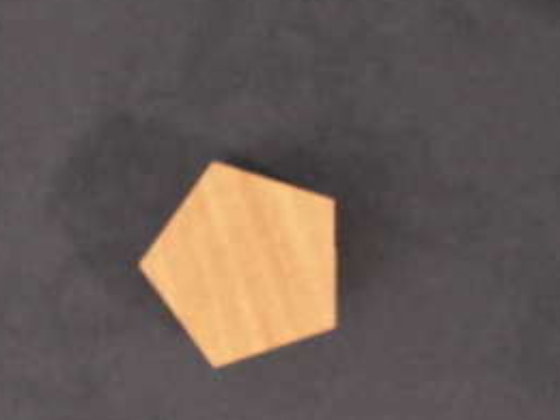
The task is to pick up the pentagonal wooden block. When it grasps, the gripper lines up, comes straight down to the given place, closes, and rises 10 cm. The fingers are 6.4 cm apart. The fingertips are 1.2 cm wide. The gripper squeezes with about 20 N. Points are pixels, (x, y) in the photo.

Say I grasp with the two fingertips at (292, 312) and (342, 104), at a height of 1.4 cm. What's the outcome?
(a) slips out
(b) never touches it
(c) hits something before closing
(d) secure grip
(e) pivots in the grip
c
